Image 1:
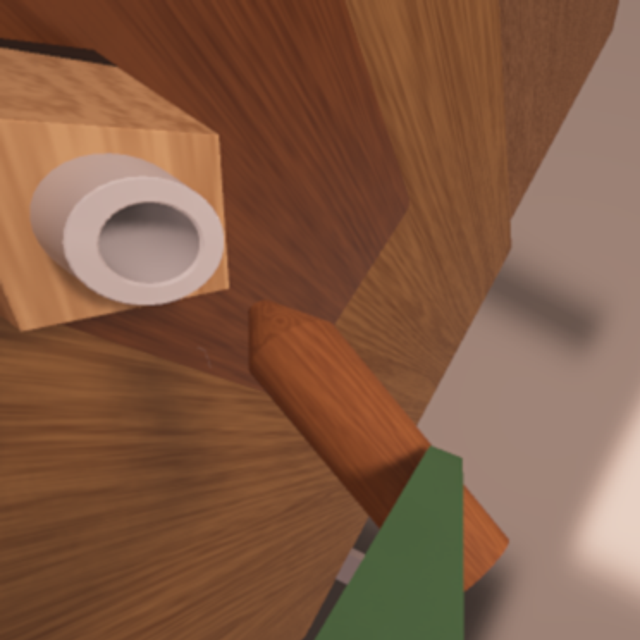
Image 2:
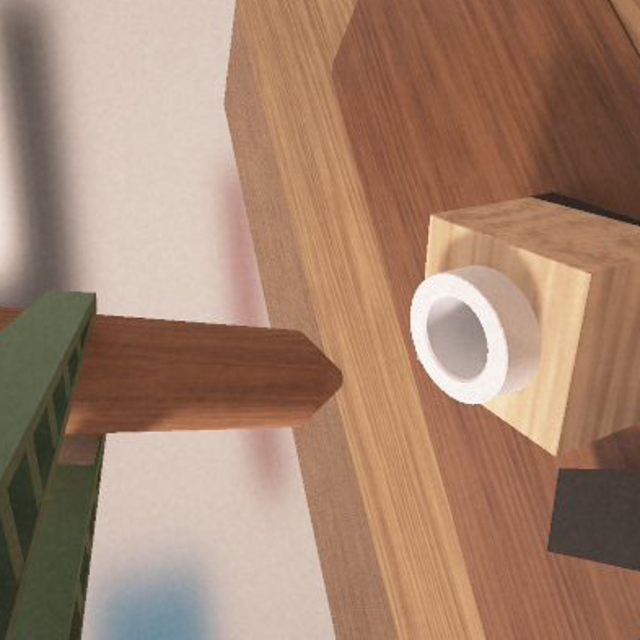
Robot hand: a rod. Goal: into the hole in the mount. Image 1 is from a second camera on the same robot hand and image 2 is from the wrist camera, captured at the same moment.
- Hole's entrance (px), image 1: (155, 246)
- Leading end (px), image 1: (260, 307)
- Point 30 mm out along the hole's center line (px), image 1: (223, 296)
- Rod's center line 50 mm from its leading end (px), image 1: (366, 436)
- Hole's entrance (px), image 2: (453, 338)
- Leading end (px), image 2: (335, 378)
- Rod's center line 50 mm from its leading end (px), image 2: (183, 374)
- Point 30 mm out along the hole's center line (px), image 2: (376, 359)
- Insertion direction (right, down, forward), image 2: [0.91, -0.15, 0.38]
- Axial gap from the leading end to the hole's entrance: 43.6 mm
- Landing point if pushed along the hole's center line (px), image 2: (448, 346)
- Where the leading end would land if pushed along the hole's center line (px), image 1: (158, 234)
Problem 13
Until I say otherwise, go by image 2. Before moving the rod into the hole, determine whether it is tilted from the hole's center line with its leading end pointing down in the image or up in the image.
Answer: Down
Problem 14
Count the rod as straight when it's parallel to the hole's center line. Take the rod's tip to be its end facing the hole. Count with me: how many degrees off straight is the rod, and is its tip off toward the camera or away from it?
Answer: 14 degrees, away from the camera.
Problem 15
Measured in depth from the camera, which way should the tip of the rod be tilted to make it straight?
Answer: Toward the camera
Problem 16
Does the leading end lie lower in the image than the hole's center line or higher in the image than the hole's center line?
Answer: Lower
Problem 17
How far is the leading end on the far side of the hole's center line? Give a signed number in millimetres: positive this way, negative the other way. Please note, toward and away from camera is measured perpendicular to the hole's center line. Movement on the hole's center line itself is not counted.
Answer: 3.5
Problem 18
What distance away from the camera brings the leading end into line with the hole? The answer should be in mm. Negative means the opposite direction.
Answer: -3.5
